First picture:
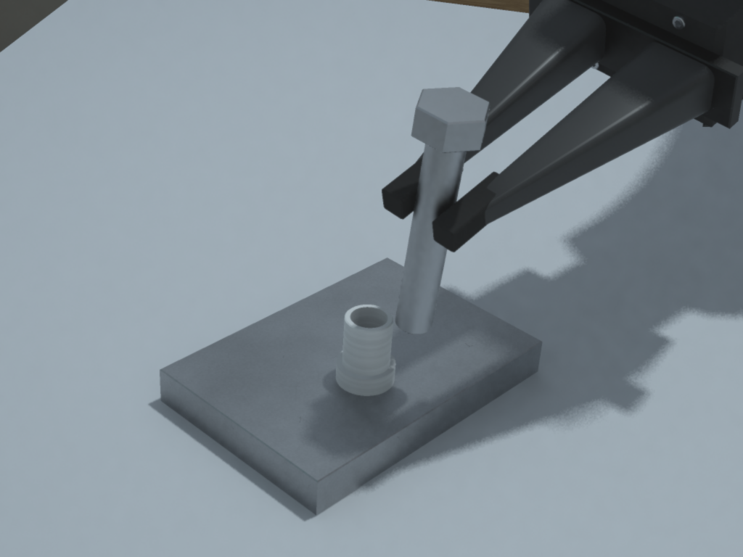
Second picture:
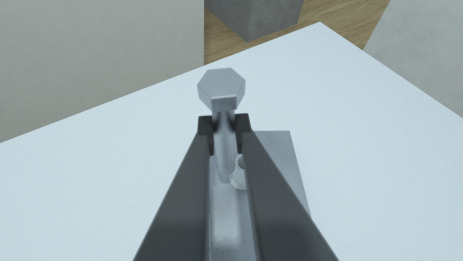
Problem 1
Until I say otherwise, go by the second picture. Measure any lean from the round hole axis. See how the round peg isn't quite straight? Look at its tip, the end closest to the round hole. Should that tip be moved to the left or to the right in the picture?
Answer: Left
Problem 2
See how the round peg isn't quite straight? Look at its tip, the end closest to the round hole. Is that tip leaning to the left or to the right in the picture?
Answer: Right
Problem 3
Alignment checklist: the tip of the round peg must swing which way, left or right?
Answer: left
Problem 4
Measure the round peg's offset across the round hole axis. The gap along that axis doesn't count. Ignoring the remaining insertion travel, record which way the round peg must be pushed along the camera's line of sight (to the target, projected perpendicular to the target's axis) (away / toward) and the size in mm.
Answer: Away, 9.3 mm
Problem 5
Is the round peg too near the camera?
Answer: Yes
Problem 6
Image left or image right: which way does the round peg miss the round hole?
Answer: Image left
